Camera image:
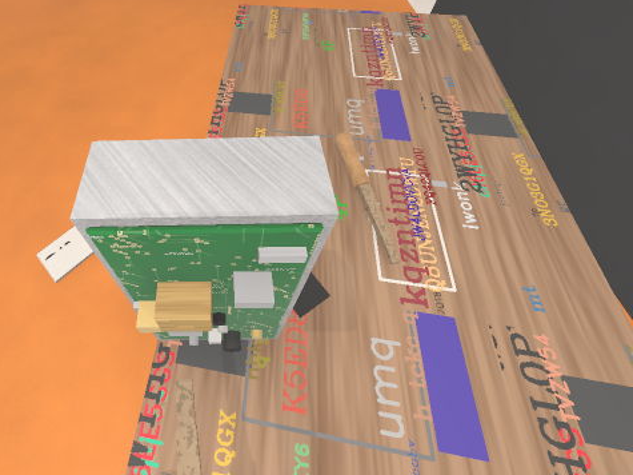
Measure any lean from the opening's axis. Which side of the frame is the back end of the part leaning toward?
Right
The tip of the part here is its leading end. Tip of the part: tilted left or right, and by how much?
Left by 7°
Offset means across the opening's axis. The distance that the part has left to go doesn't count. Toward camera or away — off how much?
5.2 mm toward the camera.
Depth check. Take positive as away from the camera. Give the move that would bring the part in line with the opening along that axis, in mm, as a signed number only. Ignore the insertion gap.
+5.2
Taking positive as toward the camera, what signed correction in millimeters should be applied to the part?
-5.2 mm
